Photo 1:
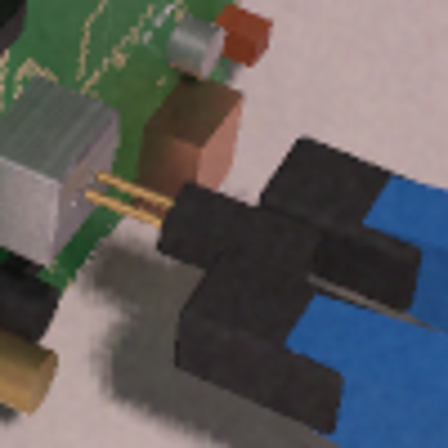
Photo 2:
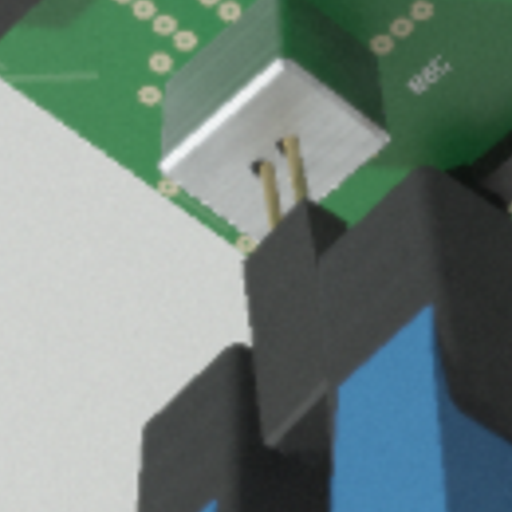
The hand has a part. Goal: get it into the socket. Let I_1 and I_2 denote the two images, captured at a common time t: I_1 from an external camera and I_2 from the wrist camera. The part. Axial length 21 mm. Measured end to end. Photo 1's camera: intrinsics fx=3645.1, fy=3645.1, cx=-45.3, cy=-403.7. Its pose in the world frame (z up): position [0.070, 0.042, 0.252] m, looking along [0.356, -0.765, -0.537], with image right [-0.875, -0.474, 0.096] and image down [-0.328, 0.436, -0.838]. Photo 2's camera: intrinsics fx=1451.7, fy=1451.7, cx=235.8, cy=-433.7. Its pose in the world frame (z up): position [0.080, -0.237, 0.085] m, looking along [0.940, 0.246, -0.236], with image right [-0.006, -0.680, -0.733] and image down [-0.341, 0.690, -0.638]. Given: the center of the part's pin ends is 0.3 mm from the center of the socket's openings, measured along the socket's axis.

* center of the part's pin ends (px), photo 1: (92, 184)
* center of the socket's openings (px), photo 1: (85, 188)
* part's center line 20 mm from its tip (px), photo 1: (302, 267)
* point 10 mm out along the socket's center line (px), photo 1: (186, 232)
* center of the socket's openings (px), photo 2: (274, 158)
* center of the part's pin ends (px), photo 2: (279, 154)
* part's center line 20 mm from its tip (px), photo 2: (324, 412)
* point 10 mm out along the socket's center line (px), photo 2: (279, 278)
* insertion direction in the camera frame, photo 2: [-0.01, -0.34, 0.94]
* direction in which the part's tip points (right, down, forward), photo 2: [-0.09, -0.30, 0.95]
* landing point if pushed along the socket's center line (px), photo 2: (279, 151)
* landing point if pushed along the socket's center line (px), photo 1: (88, 182)
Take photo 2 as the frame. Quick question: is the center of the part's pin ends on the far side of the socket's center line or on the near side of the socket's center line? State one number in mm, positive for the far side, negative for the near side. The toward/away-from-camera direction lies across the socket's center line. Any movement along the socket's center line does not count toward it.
-0.6
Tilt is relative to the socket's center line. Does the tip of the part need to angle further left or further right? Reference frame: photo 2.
Further right
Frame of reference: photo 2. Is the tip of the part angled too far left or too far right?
Too far left
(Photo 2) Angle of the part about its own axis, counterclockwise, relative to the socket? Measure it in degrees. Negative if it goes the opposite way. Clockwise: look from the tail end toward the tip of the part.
4
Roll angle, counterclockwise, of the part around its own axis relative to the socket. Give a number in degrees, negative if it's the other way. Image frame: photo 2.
4
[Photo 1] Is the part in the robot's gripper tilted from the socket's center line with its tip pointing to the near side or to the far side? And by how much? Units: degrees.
near side, 5 degrees
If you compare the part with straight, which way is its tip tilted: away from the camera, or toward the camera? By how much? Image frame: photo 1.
Toward the camera, 5 degrees
